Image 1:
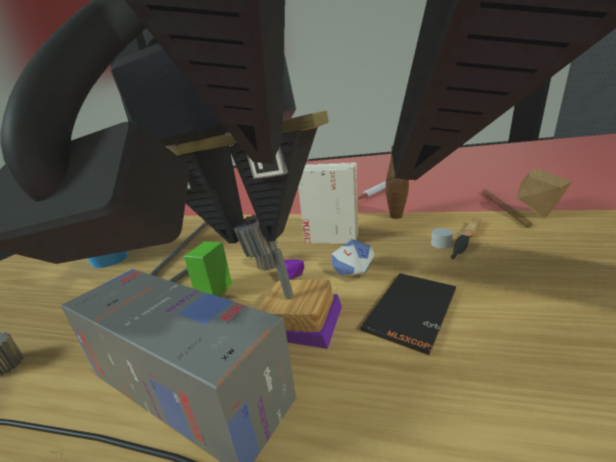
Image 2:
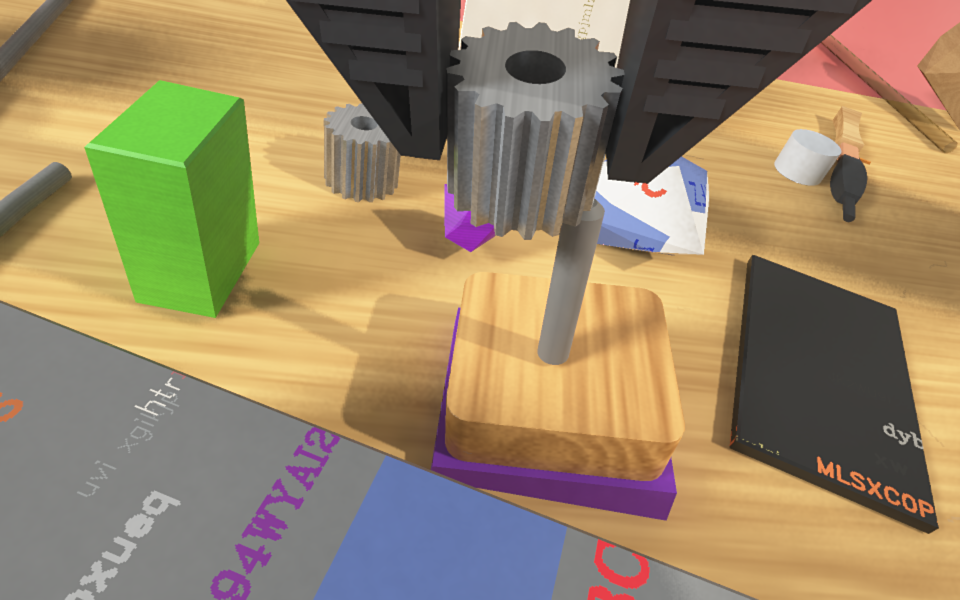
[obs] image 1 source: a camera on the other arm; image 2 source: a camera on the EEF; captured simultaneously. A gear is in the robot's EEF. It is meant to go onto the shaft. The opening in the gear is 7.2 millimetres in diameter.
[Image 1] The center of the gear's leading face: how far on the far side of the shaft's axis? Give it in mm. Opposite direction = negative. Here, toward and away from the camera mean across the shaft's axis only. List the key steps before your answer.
Image 1: leading end at (261, 248), shaft at (276, 249)
Image 2: leading end at (520, 186), shaft at (586, 201)
Let g be the gap along the axis, d the offset away from image 1's camera, and s the offset to the right in image 1
s ≈ -8.3 mm
In image 1 it looks 3.2 mm out along the axis: 0.92 g + 0.38 d + 0.01 s = 3.2
In image 2 it looks -9.5 mm across the axis (right is positive): -0.65 d + 0.76 s = -9.5
Solving: g = 1.5 mm, d = 4.9 mm
Final answer: 4.9
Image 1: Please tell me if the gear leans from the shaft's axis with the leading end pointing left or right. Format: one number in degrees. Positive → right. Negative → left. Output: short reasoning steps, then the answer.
Leading end at (261, 248)
10 mm back along its center line: (255, 234)
If it were straight, that would be at (256, 233)
The difference has a component of 1.3 px left
At about 1.71 px/mm, that's 1.3 / 1.71 = 0.8 mm
Its tail end leans asin(0.8 / 10) = 5° that way, so its leading end points right
Final answer: 5
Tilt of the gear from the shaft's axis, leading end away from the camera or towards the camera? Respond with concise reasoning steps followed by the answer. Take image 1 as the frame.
If it were straight, the gear would be seen about 69° from end-on
It's seen about 62° from end-on
Its tail end leans 69 - 62 = 7° towards the camera, so its leading end points away from the camera
Final answer: away
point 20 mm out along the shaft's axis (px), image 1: (267, 218)
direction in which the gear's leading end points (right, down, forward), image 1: [0.25, 0.84, 0.48]
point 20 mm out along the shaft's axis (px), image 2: (616, 63)
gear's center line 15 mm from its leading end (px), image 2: (532, 92)
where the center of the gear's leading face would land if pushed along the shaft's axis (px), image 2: (519, 195)
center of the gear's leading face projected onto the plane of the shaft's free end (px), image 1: (262, 250)
